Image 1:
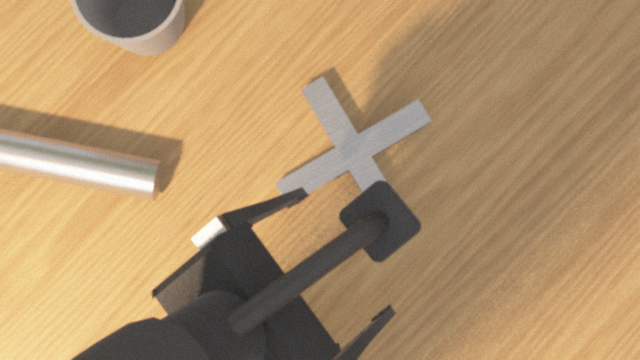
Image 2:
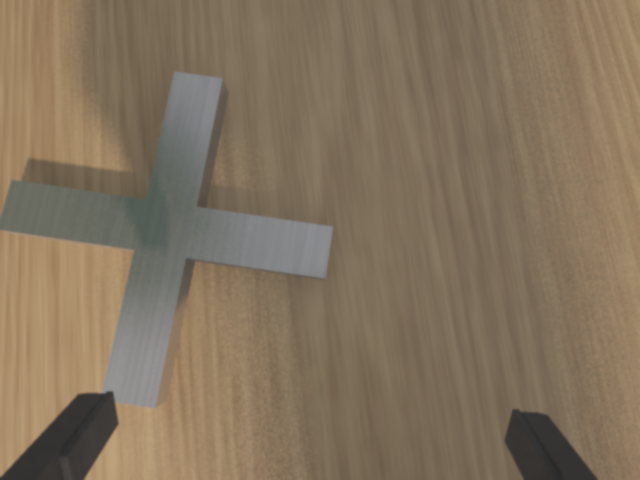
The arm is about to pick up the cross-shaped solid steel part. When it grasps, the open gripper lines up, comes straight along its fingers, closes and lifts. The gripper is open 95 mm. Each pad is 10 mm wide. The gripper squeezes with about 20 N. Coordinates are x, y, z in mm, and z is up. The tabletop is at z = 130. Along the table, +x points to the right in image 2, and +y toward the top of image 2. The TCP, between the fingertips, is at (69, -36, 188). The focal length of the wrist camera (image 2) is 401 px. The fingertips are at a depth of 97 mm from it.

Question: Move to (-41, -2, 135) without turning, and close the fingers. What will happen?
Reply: A finger hits the cross-shaped solid steel part on the way in.

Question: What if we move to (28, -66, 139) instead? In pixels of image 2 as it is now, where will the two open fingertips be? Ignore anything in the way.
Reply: (60, 466) and (332, 478)

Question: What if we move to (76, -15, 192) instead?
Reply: (146, 322) and (539, 340)
